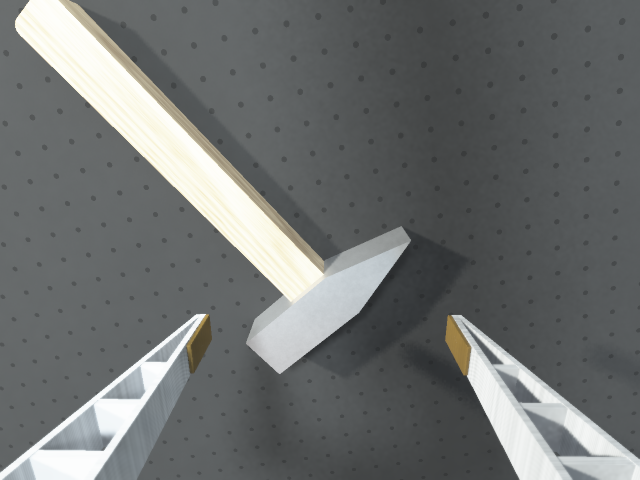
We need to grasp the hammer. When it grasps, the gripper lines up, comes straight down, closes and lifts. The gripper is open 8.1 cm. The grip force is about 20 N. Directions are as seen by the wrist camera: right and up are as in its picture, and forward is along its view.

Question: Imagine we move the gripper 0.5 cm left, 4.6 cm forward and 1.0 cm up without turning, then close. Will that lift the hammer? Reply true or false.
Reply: true

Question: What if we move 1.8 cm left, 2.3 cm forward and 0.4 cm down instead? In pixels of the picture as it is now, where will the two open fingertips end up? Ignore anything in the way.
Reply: [181, 323] and [381, 323]

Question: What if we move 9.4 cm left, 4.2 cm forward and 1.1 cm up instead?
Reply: [31, 281] and [206, 281]

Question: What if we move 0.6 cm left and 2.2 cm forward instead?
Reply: [210, 314] and [411, 315]

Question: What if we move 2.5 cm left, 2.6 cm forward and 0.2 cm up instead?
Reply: [168, 307] and [363, 308]

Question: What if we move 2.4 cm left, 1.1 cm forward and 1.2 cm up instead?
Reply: [156, 287] and [371, 287]

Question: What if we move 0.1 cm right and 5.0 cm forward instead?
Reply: [243, 303] and [414, 303]

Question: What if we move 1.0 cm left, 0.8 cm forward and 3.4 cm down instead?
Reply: [190, 414] and [411, 417]
